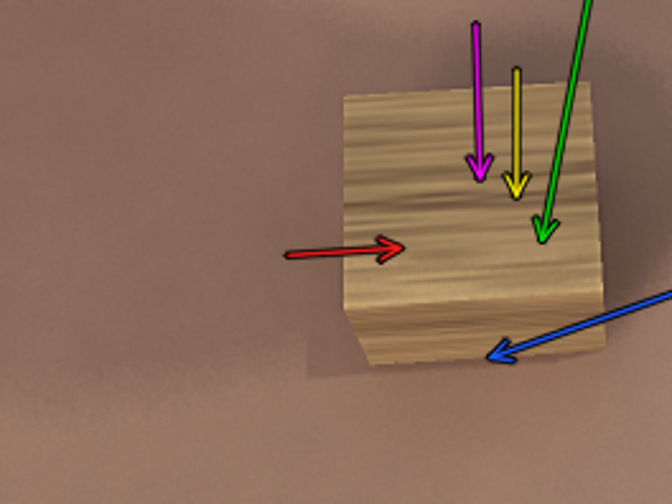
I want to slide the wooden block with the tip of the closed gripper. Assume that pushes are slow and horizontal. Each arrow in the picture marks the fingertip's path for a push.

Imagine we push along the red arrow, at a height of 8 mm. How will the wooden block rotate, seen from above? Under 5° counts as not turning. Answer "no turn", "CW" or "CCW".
no turn
